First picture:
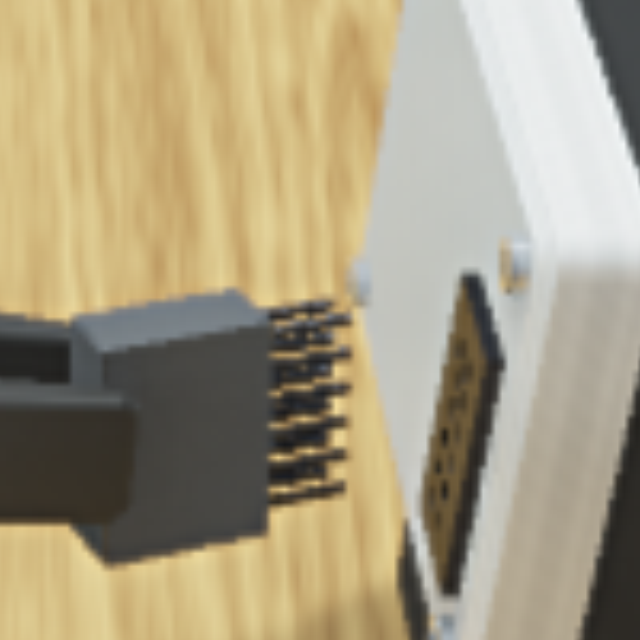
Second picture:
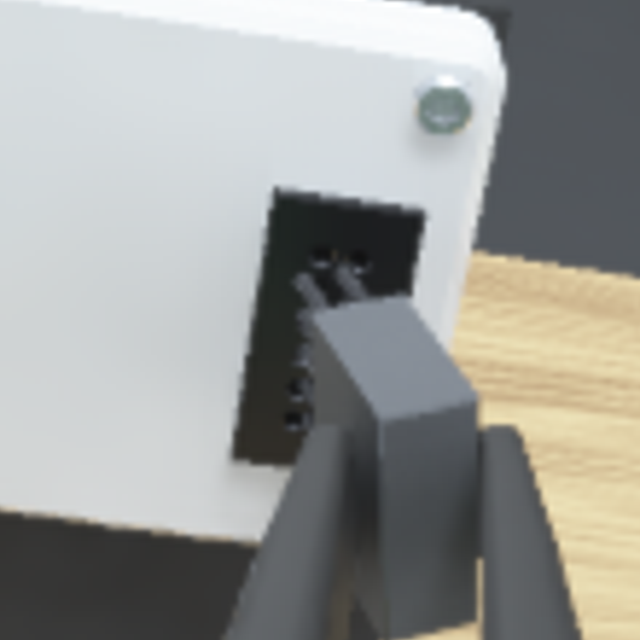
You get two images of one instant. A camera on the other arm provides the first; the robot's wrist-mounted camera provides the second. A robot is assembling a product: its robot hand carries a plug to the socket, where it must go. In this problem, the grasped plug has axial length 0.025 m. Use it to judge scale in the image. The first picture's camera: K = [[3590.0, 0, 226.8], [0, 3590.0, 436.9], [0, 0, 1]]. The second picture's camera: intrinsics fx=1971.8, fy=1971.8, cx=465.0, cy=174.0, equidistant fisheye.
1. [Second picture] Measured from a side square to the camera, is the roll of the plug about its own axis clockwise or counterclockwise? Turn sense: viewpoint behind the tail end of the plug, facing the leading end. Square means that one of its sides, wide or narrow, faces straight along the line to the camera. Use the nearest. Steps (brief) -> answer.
Across its leading end, its midline runs from (299, 369) to (352, 358)
Square to the camera, that would run from (302, 378) to (349, 348)
So it's rolled about 25° clockwise
Answer: clockwise

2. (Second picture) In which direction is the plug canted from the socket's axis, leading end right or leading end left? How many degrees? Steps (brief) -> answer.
Leading end at (325, 363)
20 mm back along its center line: (407, 489)
If it were straight, that would be at (330, 484)
The difference has a component of 76.3 px right
At about 12.76 px/mm, that's 76.3 / 12.76 = 6.0 mm
Its tail end leans asin(6.0 / 20) = 17° that way, so its leading end points left
Answer: left, 17°

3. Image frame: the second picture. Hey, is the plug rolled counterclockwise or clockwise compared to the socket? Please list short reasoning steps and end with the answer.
Across its leading end, its midline runs from (299, 369) to (352, 358)
Matched to the socket, that would run from (299, 364) to (352, 363)
So it's rolled about 12° counterclockwise
Answer: counterclockwise

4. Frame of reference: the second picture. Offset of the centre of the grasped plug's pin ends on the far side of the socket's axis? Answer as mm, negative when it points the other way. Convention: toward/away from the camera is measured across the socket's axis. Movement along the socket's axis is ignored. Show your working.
The second picture: leading end at (325, 363), socket at (325, 343)
The first picture: leading end at (338, 396), socket at (450, 435)
Let g be the gap along the axis, d the offset away from the second picture's camera, and s the offset to the right in the second picture
s ≈ -0.1 mm
In the second picture it looks 1.8 mm out along the axis: 0.46 g + 0.89 d = 1.8
In the first picture it looks 10.4 mm out along the axis: 0.98 g + 0.1 d - 0.19 s = 10.4
Solving: g = 11.0 mm, d = -3.6 mm
Answer: -3.6

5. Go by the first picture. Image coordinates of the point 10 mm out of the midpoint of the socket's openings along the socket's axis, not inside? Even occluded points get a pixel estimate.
(345, 433)

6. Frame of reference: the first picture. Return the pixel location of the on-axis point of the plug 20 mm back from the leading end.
(141, 433)

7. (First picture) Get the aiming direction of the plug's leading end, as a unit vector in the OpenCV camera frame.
[0.91, -0.17, 0.38]

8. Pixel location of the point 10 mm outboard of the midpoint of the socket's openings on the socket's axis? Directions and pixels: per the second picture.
(327, 395)

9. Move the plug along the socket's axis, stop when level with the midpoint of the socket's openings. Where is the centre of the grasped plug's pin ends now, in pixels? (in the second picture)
(323, 306)

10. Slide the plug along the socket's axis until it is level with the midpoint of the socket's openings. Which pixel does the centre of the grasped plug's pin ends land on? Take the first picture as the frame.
(454, 399)

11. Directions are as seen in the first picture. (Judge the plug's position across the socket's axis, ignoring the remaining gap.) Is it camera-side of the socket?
Yes.

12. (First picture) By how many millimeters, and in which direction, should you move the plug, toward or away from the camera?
1.6 mm away from the camera
